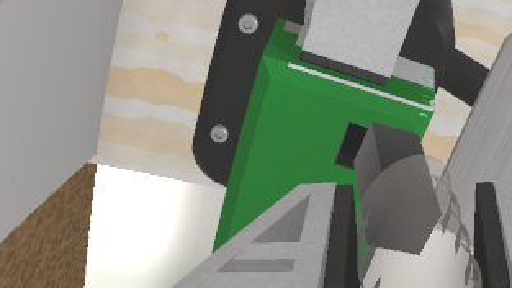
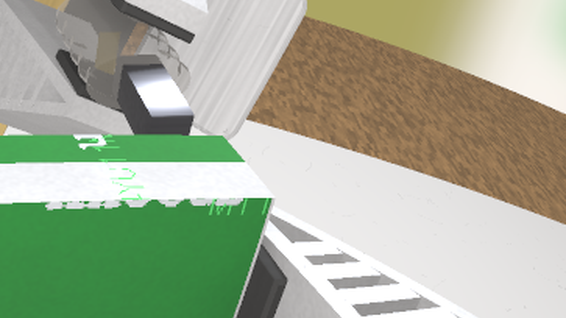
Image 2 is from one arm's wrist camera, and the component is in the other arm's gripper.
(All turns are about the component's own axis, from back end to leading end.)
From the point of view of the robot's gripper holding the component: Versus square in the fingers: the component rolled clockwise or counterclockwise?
clockwise
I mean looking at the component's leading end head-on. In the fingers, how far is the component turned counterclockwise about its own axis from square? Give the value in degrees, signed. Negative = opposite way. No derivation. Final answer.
24
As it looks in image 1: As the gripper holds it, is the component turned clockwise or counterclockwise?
clockwise
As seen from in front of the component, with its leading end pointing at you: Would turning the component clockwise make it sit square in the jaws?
yes
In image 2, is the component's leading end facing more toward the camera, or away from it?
toward
